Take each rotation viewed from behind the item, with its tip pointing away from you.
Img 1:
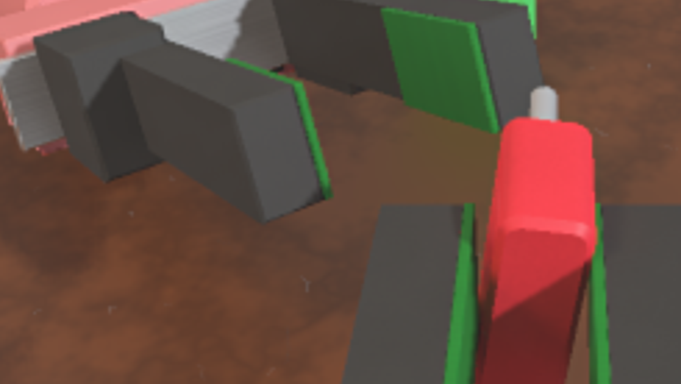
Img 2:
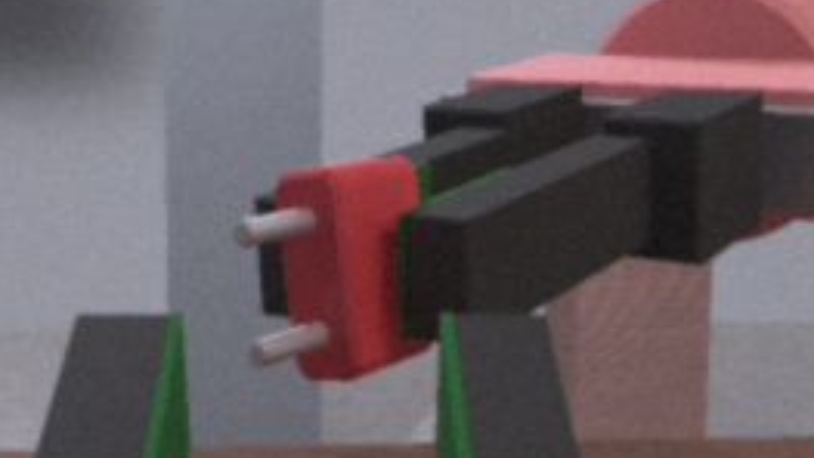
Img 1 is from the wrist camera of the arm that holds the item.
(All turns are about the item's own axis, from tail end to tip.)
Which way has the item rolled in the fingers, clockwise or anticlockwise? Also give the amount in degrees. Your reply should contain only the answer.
clockwise, 8°
